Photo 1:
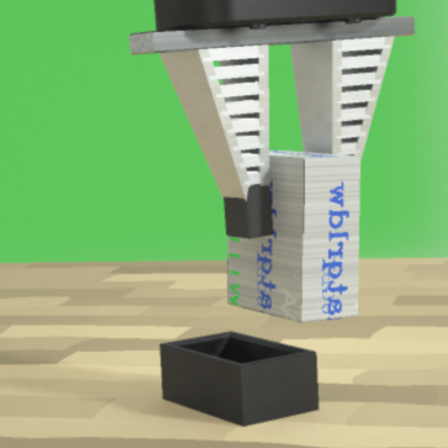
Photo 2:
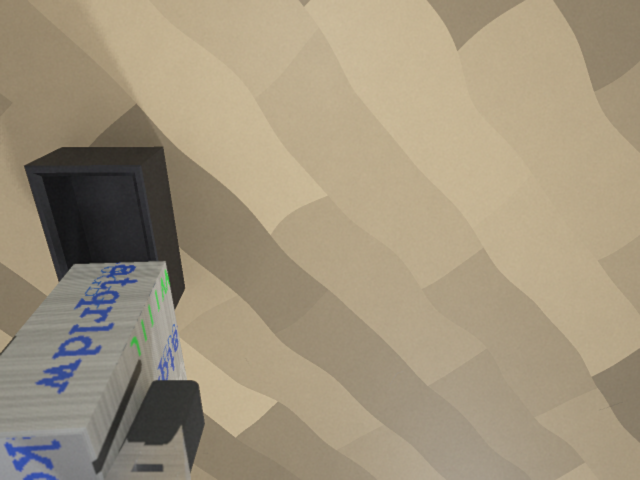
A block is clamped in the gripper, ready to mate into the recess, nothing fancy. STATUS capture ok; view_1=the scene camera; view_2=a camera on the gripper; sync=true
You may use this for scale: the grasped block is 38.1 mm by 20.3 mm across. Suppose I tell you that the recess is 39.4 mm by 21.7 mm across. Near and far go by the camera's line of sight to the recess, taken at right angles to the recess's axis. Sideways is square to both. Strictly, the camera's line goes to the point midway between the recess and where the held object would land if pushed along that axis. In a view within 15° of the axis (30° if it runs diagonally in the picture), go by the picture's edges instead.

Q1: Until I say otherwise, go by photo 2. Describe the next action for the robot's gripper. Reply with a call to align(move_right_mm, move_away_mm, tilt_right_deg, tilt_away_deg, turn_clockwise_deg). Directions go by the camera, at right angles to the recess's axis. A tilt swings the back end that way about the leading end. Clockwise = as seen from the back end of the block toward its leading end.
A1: align(-17.6, -5.6, -3, 1, 0)
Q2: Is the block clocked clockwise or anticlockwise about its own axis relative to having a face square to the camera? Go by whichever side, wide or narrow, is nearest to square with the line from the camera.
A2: Anticlockwise
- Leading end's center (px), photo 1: [290, 310]
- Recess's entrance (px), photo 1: [235, 347]
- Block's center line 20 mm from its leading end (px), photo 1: [291, 244]
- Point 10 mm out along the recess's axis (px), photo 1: [234, 314]
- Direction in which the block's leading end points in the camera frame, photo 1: [0.00, 0.99, 0.10]
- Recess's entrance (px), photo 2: [102, 251]
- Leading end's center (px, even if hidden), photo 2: [136, 327]
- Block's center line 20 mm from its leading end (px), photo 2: [108, 388]
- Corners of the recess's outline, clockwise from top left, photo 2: [38, 177], [130, 177], [156, 314], [78, 314]
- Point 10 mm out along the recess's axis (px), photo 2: [84, 270]
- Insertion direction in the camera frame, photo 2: [-0.02, -0.44, 0.90]
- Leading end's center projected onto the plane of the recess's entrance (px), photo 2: [151, 301]
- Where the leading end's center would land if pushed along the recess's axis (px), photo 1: [292, 349]
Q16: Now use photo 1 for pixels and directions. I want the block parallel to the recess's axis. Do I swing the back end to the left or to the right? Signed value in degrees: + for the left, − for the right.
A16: 3
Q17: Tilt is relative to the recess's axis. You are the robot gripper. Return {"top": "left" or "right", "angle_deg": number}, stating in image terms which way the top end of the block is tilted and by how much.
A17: {"top": "right", "angle_deg": 3}
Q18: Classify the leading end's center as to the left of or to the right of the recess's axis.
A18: Right
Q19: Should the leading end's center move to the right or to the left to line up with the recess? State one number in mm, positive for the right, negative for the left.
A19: -17.1
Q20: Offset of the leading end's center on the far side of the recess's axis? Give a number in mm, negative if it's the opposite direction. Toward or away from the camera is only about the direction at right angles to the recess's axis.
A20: -6.9
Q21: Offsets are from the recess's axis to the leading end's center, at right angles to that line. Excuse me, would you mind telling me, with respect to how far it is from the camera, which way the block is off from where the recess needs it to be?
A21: Too near the camera
